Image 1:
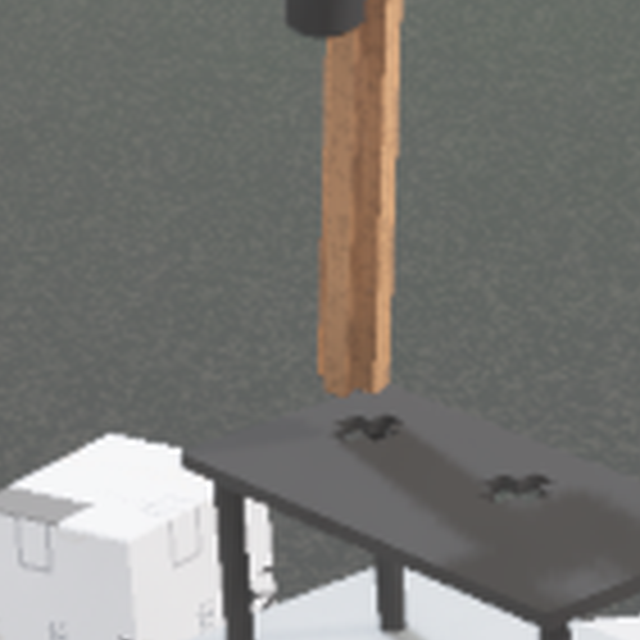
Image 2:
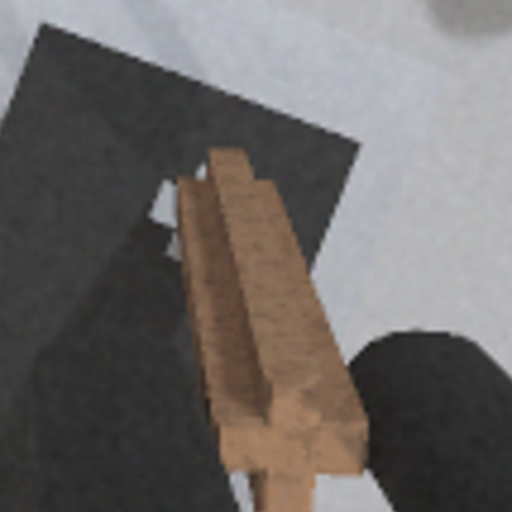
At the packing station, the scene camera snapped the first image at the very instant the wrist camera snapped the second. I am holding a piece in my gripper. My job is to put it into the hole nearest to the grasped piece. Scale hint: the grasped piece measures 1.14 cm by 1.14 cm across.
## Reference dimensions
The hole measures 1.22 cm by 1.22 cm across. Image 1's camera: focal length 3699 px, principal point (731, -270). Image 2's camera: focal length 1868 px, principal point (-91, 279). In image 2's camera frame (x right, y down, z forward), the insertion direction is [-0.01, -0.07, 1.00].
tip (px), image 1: (352, 382)
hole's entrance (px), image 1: (366, 428)
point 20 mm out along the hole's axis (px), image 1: (358, 313)
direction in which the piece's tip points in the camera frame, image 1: [-0.06, 0.93, 0.36]
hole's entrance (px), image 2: (202, 216)
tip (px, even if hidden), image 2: (223, 194)
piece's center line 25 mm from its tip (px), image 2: (235, 243)
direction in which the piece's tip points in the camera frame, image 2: [0.11, -0.26, 0.96]
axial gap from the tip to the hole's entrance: 7.2 mm
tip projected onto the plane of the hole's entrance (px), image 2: (212, 193)
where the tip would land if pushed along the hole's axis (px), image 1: (355, 423)

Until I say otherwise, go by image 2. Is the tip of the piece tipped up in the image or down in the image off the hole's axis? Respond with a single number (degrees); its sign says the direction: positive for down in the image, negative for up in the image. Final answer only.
-11

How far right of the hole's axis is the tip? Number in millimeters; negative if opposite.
1.2

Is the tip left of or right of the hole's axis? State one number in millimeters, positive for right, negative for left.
1.2

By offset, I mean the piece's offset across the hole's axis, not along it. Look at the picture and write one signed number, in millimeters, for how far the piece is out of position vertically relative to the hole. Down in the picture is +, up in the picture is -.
-2.9 mm

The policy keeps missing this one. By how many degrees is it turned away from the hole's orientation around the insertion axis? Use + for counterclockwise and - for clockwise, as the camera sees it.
20°

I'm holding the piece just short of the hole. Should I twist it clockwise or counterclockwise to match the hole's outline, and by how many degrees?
Clockwise, 20 degrees.

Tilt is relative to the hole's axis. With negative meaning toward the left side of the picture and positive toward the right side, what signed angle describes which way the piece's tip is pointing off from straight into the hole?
+7°

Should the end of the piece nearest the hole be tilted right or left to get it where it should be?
left

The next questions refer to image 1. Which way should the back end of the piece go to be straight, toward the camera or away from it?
Away from the camera, by 12°.

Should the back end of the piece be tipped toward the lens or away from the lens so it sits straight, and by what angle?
Away from the lens, 12°
